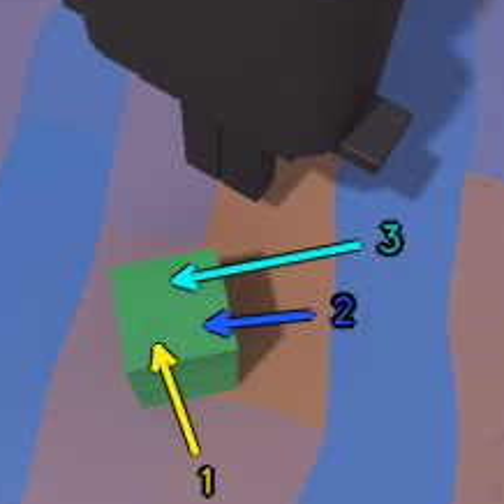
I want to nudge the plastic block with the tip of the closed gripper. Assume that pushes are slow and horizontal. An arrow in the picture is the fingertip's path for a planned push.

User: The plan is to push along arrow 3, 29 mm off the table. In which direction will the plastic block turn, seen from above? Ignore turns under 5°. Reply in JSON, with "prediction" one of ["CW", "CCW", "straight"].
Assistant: {"prediction": "CCW"}
